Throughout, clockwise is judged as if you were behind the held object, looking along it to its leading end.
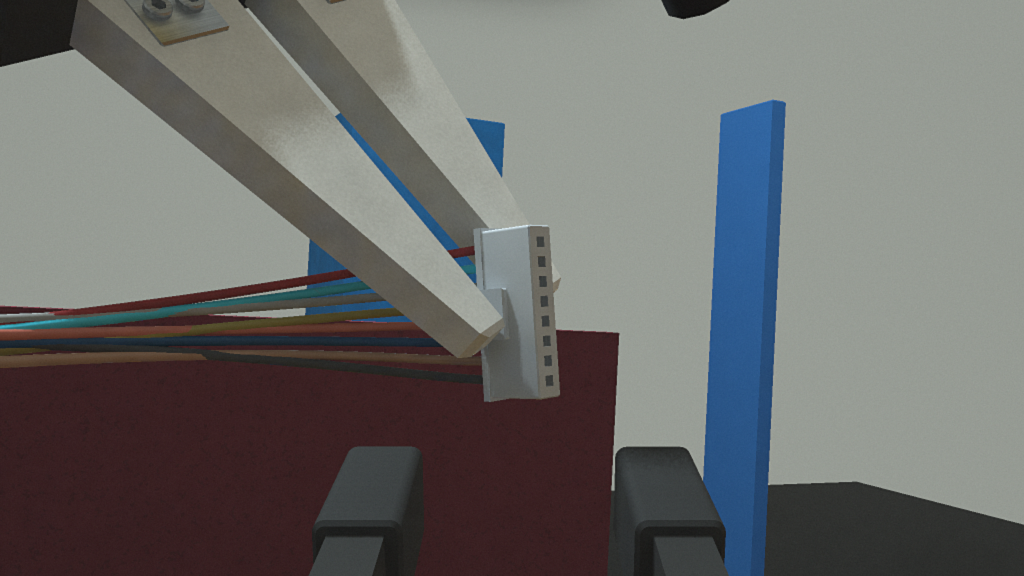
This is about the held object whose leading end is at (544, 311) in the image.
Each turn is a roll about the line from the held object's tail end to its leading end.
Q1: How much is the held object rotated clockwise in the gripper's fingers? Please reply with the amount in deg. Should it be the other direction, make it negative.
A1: -22
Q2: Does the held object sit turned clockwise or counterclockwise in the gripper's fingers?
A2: Counterclockwise
